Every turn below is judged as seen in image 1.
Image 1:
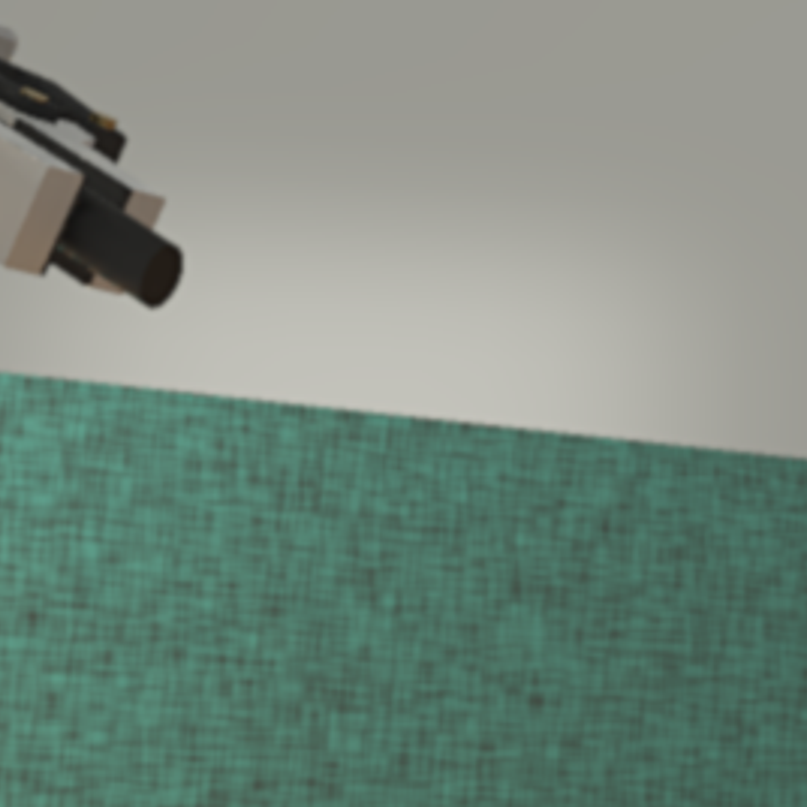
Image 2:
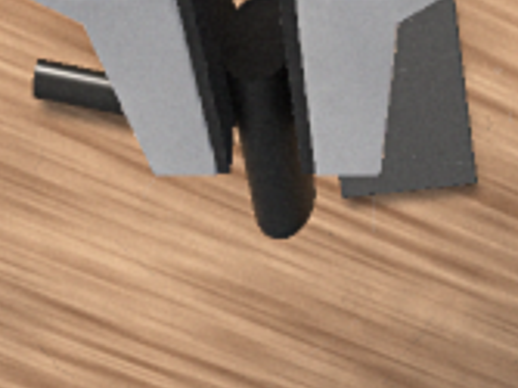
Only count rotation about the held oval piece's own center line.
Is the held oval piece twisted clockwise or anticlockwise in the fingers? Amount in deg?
8° anticlockwise
